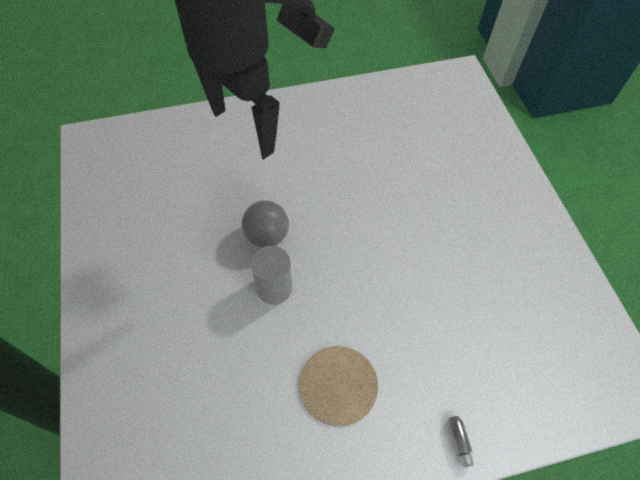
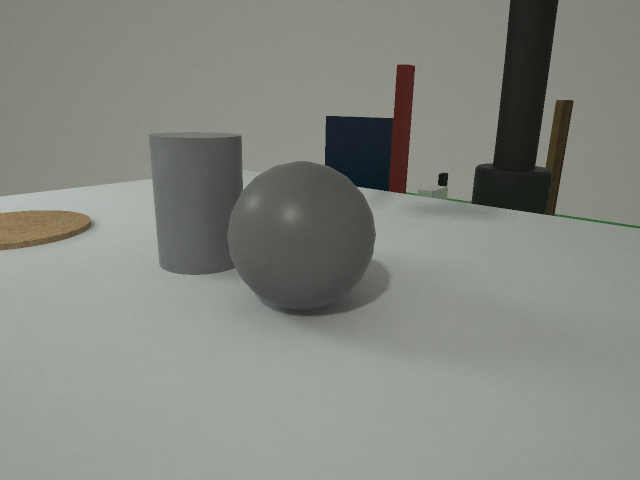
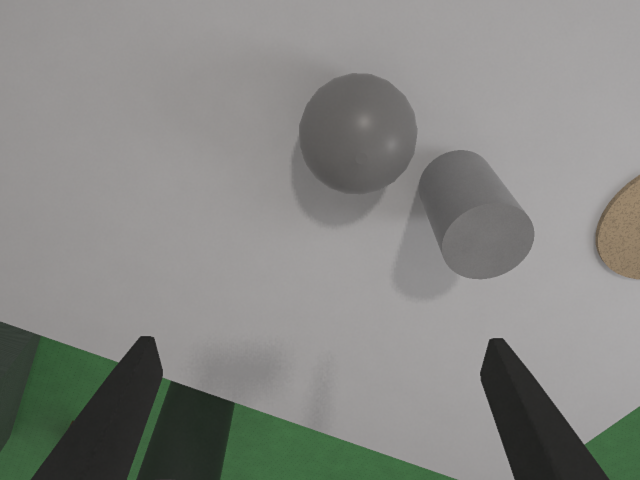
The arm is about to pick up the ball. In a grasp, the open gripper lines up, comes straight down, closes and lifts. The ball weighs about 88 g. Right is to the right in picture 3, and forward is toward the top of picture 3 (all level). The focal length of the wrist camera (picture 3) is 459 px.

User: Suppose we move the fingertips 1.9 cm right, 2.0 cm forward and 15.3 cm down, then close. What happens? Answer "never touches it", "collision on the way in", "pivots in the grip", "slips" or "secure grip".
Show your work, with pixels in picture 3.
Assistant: Open fingertips: (278, 104) and (440, 104)
Their height above the table: 4.5 cm
Way in: clear.
The fingers overlap it by 1.7 cm from their tips.
They meet a corner or a slope.
That's too steep for friction to hold.
Answer: slips
